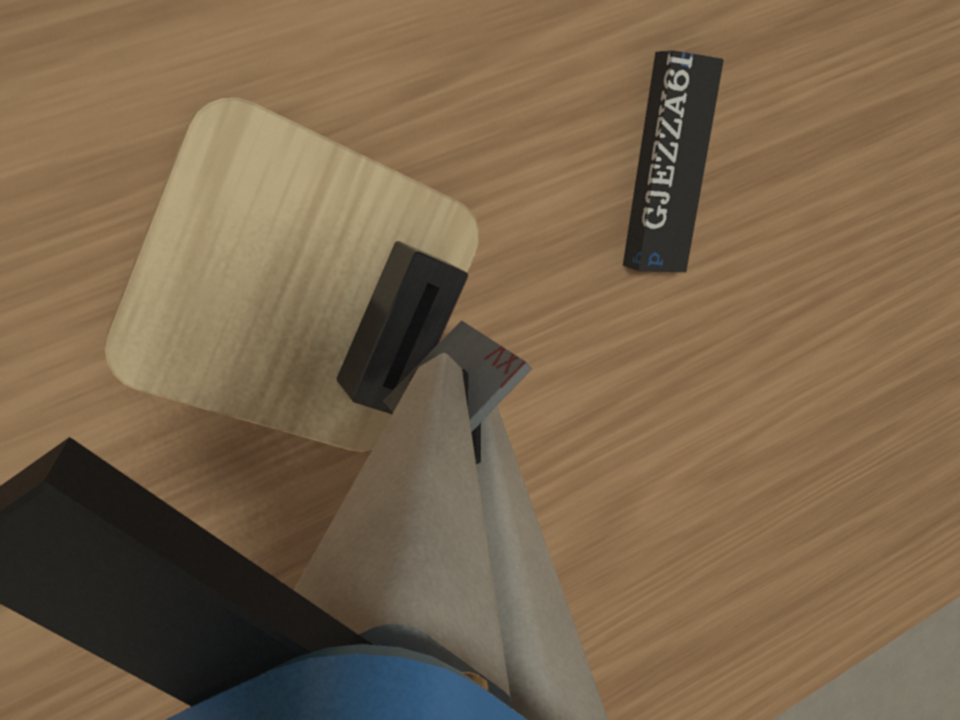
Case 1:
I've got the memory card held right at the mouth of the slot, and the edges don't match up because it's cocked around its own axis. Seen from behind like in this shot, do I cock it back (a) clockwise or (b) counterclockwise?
b
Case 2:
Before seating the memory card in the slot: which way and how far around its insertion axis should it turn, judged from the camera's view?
counterclockwise 23°
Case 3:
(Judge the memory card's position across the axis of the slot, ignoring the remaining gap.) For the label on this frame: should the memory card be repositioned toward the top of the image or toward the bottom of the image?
Top
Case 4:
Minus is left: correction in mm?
-1 mm
